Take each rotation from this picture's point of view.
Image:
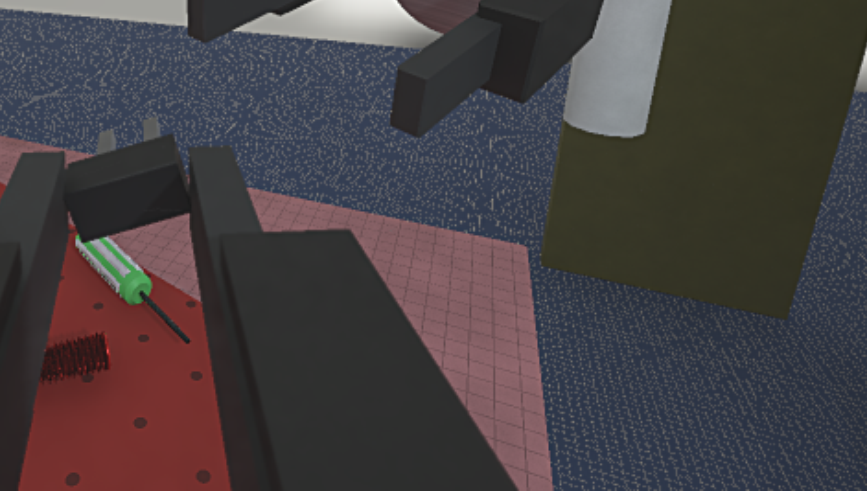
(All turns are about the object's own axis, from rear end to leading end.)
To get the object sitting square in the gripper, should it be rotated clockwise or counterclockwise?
Clockwise
